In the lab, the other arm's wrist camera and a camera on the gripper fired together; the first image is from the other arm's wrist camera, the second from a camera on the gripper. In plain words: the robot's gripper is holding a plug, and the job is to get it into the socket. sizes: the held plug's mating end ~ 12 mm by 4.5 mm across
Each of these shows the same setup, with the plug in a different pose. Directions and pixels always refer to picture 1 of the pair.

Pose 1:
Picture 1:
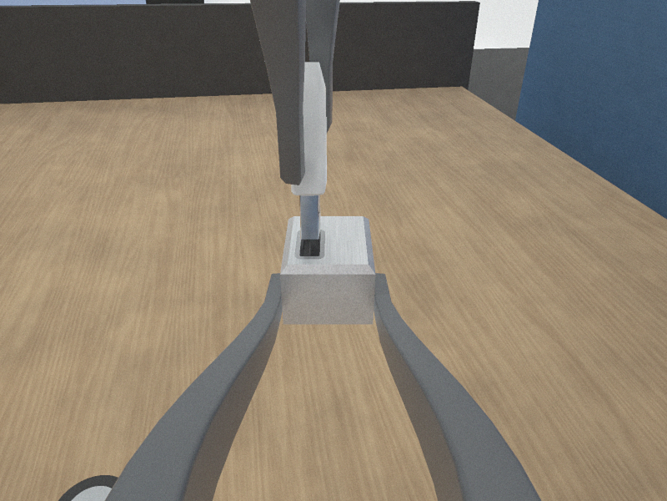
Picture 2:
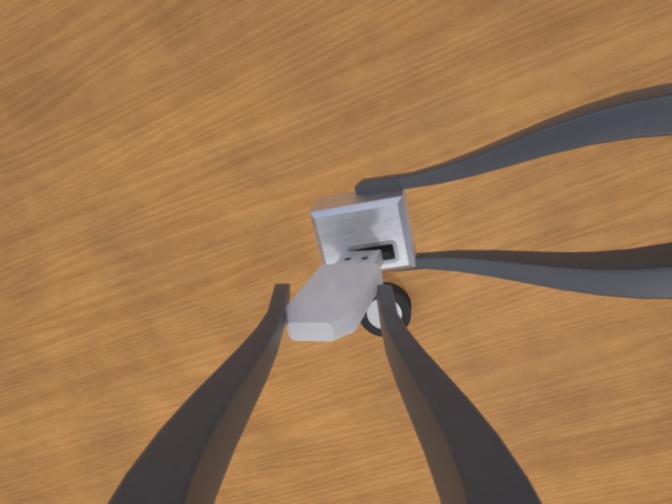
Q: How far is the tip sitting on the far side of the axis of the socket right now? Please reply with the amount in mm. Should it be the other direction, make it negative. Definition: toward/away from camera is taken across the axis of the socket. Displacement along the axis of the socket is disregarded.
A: 3
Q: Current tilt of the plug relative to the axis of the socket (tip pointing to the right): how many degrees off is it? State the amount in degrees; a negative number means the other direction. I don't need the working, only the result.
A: 0
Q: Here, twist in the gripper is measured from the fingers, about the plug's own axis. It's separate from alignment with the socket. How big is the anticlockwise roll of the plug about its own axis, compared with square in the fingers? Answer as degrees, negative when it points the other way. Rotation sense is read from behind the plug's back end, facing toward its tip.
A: 13
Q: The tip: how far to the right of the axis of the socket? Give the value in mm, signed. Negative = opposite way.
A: 0
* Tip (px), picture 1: (311, 233)

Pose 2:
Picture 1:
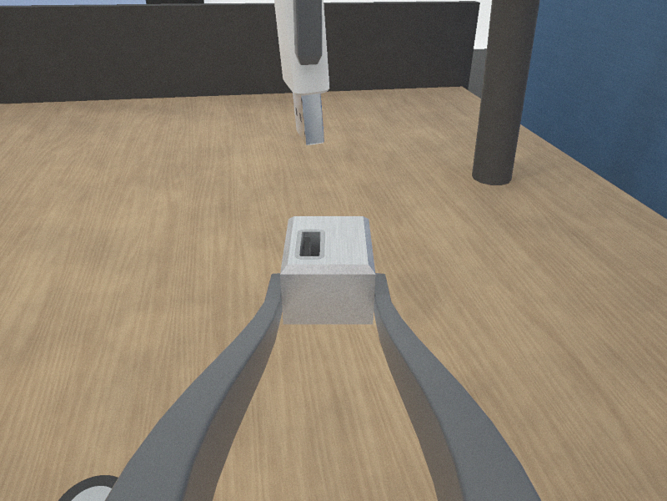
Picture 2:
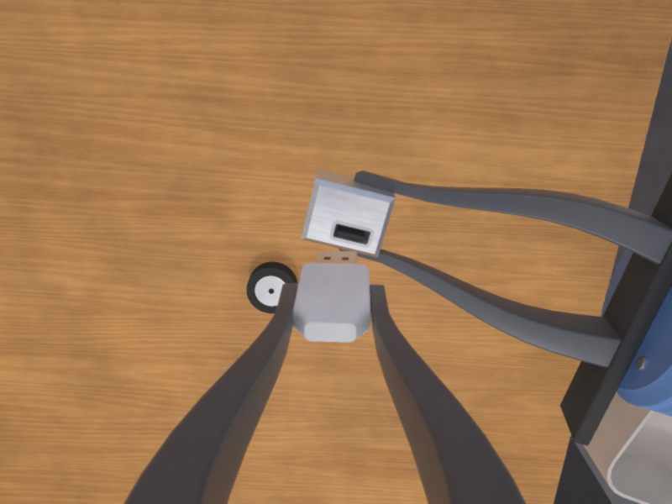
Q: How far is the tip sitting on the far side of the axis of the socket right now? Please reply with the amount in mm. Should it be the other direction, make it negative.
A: 5
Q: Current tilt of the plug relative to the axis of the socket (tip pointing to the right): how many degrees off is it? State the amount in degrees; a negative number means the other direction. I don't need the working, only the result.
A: 4
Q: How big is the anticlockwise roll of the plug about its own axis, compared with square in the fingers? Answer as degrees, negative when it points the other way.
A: 0
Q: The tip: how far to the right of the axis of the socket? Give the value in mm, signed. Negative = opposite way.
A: 1
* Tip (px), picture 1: (310, 136)
